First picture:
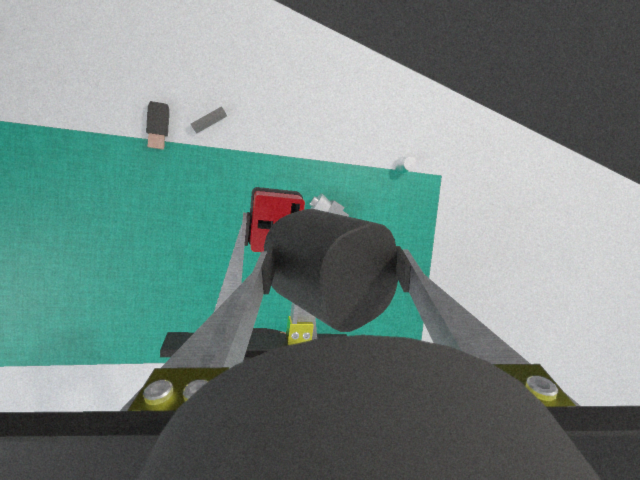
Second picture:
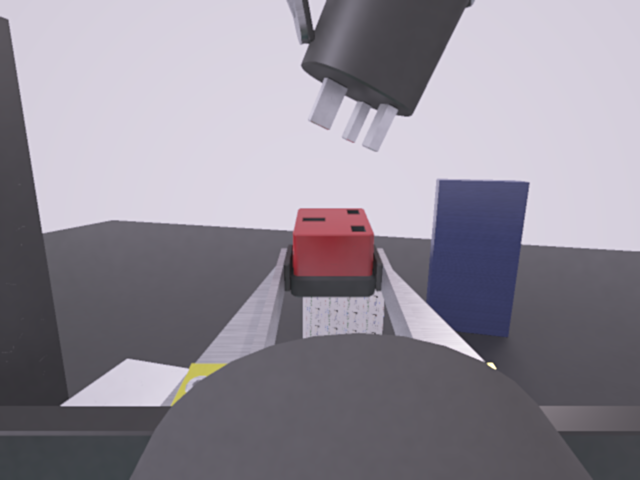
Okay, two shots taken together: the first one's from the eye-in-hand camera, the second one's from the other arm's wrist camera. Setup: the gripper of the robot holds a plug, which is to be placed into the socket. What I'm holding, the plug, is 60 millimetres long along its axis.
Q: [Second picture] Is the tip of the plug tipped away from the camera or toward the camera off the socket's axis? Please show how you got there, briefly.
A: If it were straight, the plug would be seen about 86° from end-on
It's seen about 91° from end-on
Its rear end leans 91 - 86 = 5° away from the camera, so its tip points toward the camera
Answer: toward
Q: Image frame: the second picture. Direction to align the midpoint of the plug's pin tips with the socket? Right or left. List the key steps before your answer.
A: Tip at (336, 134), socket at (332, 219)
Gap along the axis ≈ 33.7 mm
Pushed straight in, it lands at (334, 221)
Its miss has a component of 2.5 px right
Scale that way ≈ 2.47 px/mm
Offset = 2.5 / 2.47 = 1.0 mm
Answer: left
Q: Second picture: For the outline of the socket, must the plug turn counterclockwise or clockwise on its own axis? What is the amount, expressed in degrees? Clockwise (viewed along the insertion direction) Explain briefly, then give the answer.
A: Across its tip, its midline runs from (308, 121) to (361, 146)
Matched to the socket, that would run from (307, 120) to (364, 147)
So it's rolled about 16° counterclockwise
Answer: clockwise, 16°
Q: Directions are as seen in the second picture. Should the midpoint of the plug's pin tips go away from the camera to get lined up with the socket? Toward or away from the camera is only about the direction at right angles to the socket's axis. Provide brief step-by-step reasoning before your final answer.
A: The second picture: tip at (336, 134), socket at (332, 219)
The first picture: tip at (285, 246), socket at (277, 225)
Let g be the gap along the axis, d the offset away from the second picture's camera, and s the offset to the right in the second picture
s ≈ 1.0 mm
In the second picture it looks 31.2 mm out along the axis: 0.95 g + 0.31 d = 31.2
In the first picture it looks 11.2 mm out along the axis: 0.25 g - 0.85 d + 0.47 s = 11.2
Solving: g = 33.7 mm, d = -2.7 mm
Answer: yes
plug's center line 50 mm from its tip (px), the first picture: (347, 272)
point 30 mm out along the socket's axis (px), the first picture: (283, 238)
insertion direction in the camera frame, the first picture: [-0.21, -0.27, 0.94]
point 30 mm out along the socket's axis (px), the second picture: (333, 143)
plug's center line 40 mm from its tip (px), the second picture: (386, 21)
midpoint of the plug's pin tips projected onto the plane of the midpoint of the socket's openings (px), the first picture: (278, 230)
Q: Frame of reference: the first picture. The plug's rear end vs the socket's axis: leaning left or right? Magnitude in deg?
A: right, 25°
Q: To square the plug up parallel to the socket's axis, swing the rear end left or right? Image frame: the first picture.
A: left
